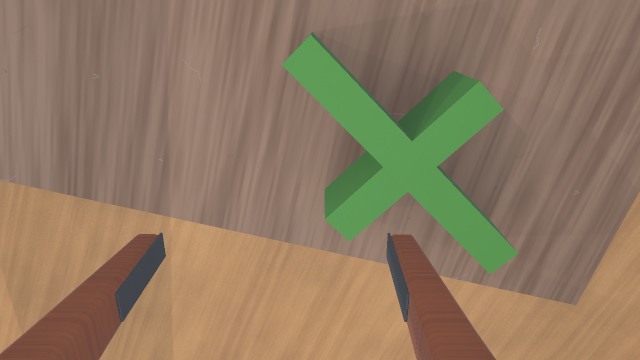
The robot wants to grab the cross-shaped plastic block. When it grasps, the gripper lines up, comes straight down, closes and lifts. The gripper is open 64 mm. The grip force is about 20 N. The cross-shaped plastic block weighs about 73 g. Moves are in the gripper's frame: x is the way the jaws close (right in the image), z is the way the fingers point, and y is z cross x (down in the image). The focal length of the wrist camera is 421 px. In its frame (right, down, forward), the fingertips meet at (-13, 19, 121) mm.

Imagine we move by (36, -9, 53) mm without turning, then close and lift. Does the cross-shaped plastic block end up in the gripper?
Yes.
